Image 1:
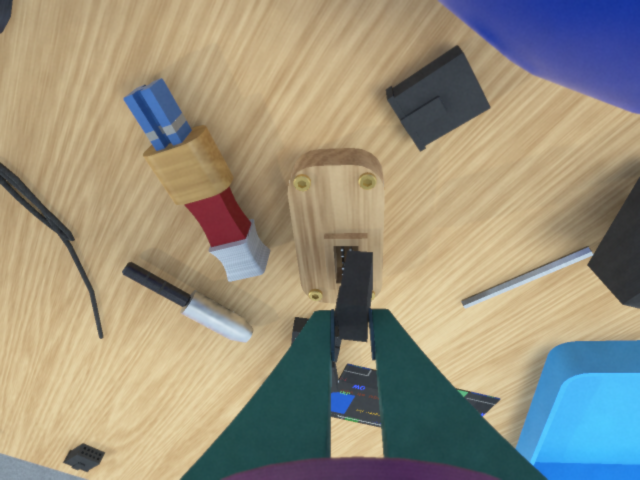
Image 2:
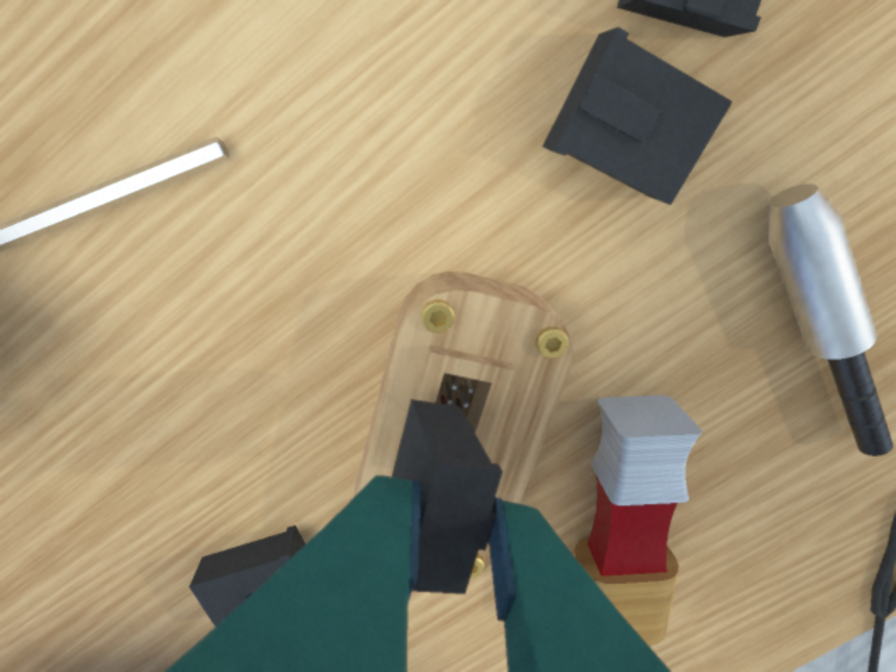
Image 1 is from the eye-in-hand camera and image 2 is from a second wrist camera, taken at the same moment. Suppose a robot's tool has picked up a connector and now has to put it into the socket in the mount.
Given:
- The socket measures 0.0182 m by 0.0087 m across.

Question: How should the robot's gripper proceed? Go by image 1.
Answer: Swing the connector's back end 6.2° right and 6.7° closer to the camera, pivoting on its leading end. Move the connector 5.0 mm left and 3.6 mm farther from the camera. Then slide it straight in.
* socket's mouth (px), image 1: (346, 265)
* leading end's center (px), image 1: (360, 268)
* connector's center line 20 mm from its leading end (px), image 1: (353, 316)
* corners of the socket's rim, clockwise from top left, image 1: (333, 246), (358, 245), (359, 283), (336, 283)
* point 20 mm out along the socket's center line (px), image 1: (344, 306)
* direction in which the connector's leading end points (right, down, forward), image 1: [0.18, -0.70, 0.69]
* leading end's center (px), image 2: (422, 450)
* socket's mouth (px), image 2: (454, 422)
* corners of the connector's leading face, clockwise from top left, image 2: (410, 398), (459, 405), (433, 498), (386, 493)
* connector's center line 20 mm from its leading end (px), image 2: (448, 520)
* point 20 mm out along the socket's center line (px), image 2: (466, 493)
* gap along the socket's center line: 5.4 mm
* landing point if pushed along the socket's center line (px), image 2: (421, 433)
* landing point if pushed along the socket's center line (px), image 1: (360, 258)
